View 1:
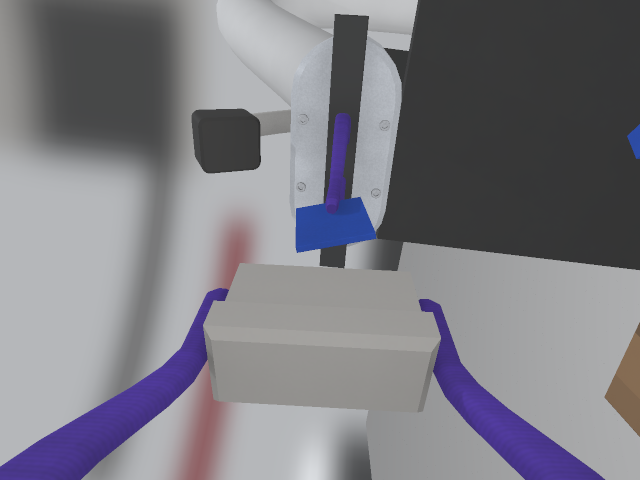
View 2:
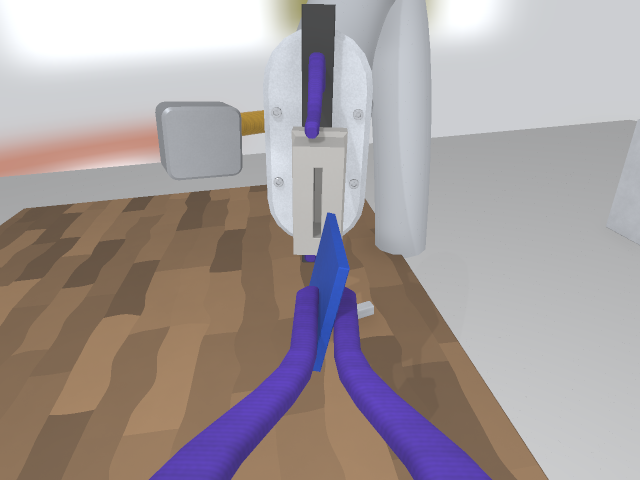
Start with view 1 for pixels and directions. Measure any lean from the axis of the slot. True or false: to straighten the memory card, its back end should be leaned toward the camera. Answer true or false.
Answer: true
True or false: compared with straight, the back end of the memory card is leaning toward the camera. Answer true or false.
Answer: false
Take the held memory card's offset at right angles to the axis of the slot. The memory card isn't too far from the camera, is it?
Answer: Yes, it is.
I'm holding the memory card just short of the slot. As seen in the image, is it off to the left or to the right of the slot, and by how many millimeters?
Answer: To the right, 2.9 mm
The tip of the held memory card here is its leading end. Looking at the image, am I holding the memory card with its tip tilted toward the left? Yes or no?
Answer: No
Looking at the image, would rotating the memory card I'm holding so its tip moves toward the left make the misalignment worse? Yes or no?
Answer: No
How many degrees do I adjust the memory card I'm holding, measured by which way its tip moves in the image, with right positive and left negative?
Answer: -5°
